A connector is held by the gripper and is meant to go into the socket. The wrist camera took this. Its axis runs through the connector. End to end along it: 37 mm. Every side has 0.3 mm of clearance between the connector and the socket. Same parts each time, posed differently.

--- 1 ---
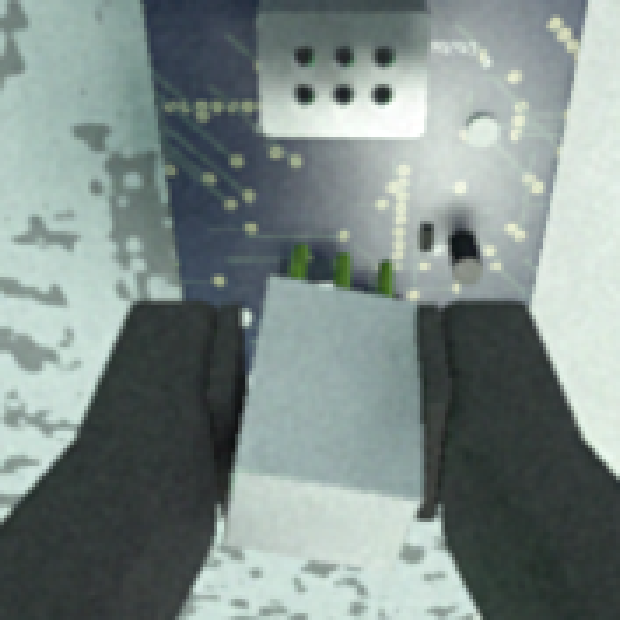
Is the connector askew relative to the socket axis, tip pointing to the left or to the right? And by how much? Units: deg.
Right, 3°
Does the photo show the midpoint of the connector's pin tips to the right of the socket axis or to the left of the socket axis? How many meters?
Left, 0.0010 m
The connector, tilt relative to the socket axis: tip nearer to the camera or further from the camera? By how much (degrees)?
0°
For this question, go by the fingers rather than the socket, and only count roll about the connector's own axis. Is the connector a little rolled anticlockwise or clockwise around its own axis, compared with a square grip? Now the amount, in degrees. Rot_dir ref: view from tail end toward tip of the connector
Clockwise, 11°
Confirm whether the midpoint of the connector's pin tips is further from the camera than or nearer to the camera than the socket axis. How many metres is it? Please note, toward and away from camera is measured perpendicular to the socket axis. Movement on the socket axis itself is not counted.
Further, 0.0135 m
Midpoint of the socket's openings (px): (343, 76)

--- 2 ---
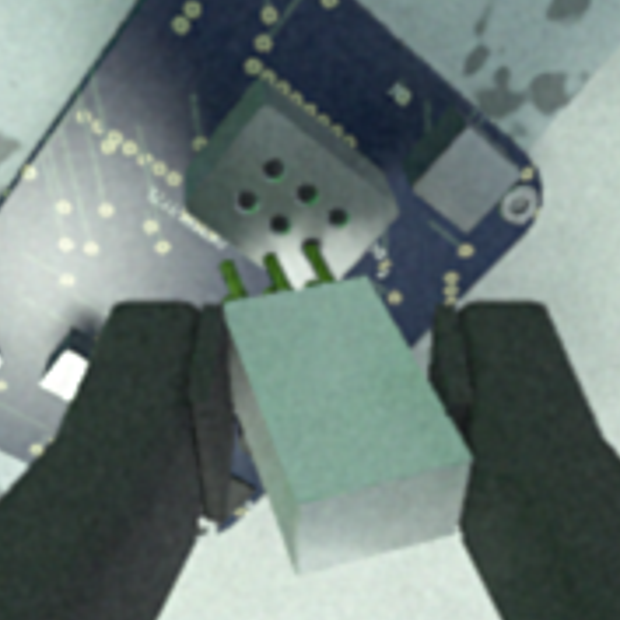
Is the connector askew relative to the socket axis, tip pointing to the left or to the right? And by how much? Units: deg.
Left, 11°
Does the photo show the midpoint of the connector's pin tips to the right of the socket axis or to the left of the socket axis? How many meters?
Left, 0.0040 m
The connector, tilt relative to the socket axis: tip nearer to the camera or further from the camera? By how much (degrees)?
Nearer, 11°
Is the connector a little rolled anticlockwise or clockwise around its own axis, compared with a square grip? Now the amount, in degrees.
Clockwise, 2°
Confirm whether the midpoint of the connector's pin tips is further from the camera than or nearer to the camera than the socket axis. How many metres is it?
Further, 0.0043 m
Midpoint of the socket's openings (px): (292, 210)

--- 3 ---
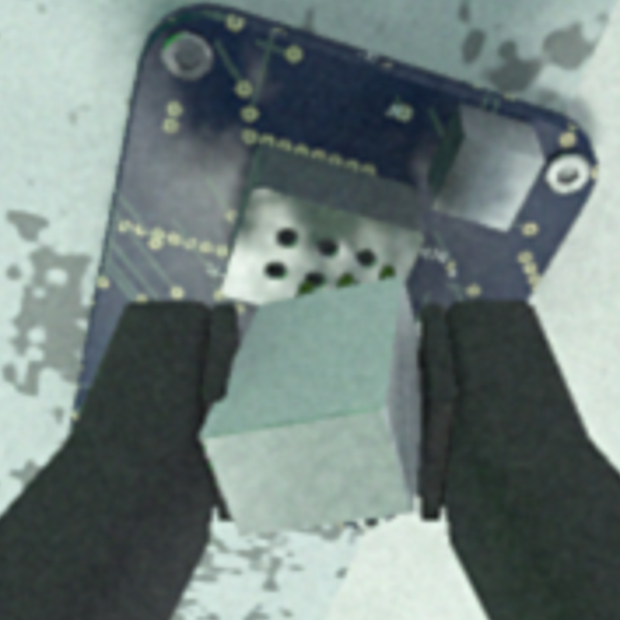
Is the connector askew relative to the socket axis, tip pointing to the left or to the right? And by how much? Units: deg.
Right, 7°
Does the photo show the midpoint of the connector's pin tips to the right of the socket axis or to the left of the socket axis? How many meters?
Right, 0.0038 m
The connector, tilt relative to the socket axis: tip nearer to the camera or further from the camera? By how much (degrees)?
Further, 14°
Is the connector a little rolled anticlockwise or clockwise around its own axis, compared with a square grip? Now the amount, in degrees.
Anticlockwise, 15°
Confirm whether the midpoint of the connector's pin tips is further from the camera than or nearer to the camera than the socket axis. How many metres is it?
Further, 0.0012 m
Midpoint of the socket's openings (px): (320, 265)

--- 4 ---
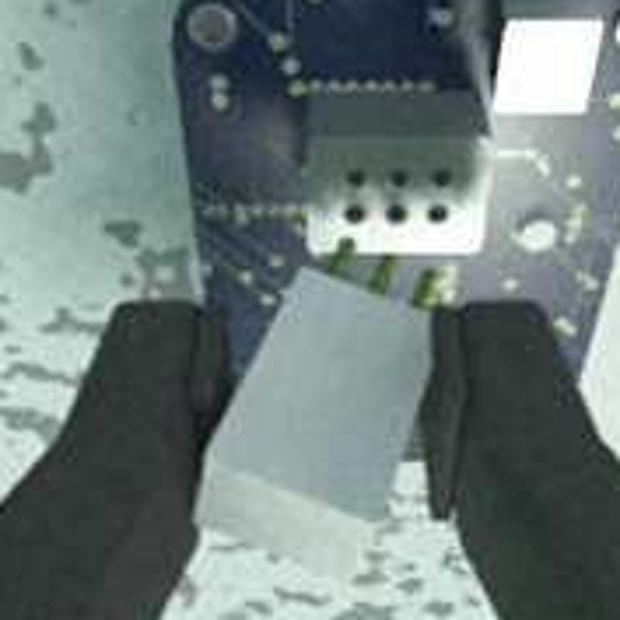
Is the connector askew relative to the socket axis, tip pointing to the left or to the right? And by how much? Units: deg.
Right, 17°
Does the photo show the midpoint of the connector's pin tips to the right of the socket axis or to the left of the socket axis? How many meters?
Left, 0.0023 m
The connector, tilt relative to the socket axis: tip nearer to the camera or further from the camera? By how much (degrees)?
Further, 2°
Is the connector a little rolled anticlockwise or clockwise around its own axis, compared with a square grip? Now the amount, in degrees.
Clockwise, 13°
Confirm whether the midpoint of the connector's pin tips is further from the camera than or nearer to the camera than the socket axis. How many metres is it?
Further, 0.0045 m
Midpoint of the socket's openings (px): (397, 198)

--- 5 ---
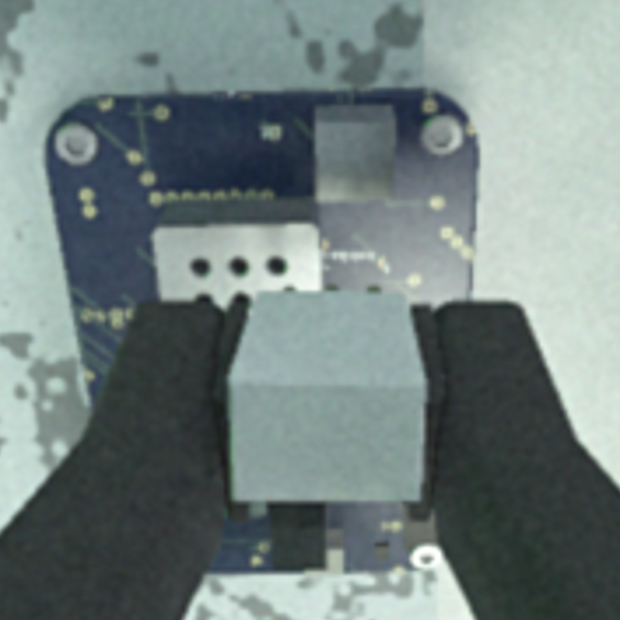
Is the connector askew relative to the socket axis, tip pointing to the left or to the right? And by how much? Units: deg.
Right, 2°
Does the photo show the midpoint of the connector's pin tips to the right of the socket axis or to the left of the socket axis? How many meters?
Right, 0.0121 m
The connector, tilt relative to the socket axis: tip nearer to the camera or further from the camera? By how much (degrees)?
Further, 9°
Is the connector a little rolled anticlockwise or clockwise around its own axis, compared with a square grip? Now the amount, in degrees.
0°
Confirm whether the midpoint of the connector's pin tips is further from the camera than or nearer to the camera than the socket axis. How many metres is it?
Nearer, 0.0030 m
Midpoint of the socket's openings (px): (239, 284)

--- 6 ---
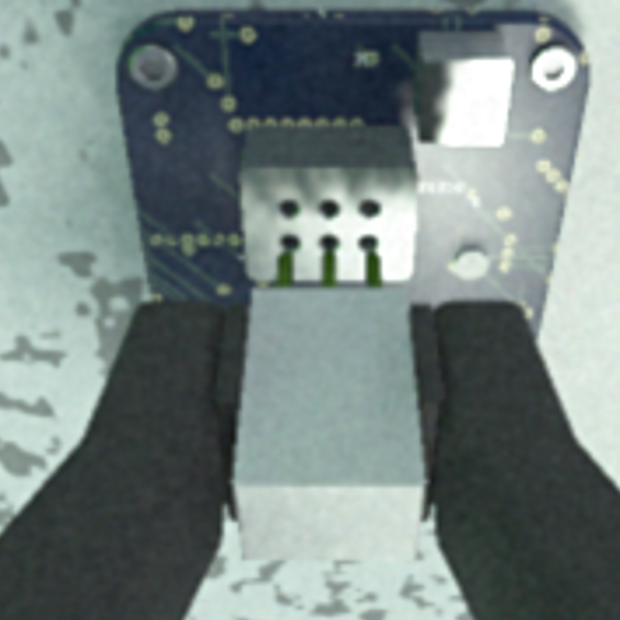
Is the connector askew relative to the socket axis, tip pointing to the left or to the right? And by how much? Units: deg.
0°
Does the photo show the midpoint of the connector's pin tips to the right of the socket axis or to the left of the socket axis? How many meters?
0.0000 m
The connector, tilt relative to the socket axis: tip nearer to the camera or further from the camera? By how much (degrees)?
0°
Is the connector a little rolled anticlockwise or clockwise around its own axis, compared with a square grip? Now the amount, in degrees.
0°
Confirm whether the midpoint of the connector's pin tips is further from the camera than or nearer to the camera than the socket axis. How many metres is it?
0.0000 m
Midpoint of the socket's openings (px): (329, 226)

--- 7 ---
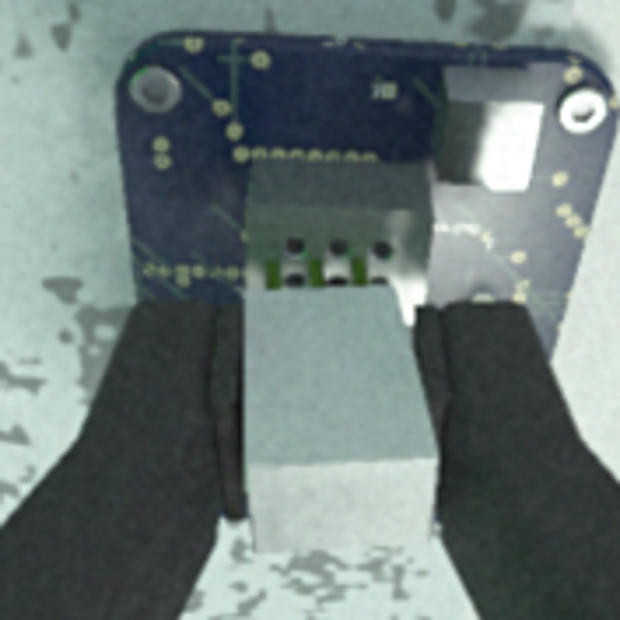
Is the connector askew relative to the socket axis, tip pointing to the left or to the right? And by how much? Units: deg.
Left, 4°
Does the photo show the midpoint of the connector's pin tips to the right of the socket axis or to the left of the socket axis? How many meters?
Left, 0.0026 m
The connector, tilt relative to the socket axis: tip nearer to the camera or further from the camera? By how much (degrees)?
Further, 5°
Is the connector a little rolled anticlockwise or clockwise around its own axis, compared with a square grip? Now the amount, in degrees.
0°
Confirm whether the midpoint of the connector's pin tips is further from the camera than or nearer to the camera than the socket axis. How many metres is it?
Further, 0.0018 m
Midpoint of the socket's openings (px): (337, 267)

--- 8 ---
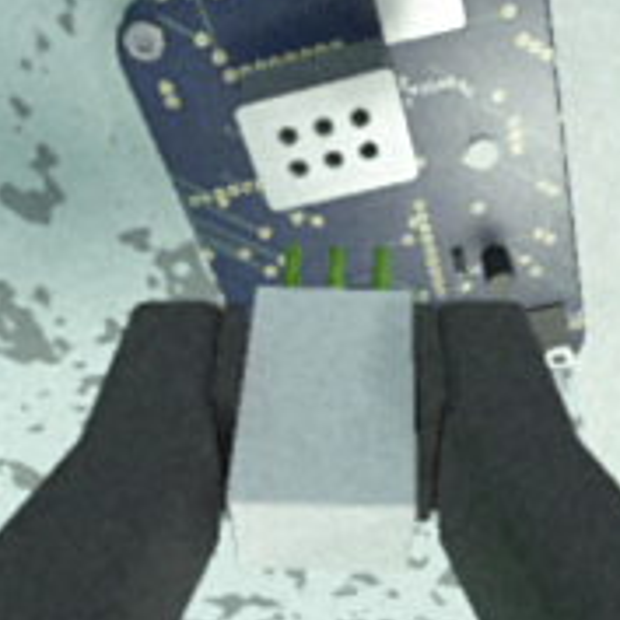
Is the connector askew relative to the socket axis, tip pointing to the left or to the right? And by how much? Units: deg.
Right, 3°
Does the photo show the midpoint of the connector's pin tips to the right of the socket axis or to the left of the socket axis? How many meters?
Right, 0.0010 m
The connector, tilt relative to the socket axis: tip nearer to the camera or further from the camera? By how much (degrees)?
Nearer, 5°
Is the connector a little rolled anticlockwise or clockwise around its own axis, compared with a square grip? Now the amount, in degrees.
0°
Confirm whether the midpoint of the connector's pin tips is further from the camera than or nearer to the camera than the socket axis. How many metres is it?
Further, 0.0018 m
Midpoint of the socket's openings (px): (328, 144)
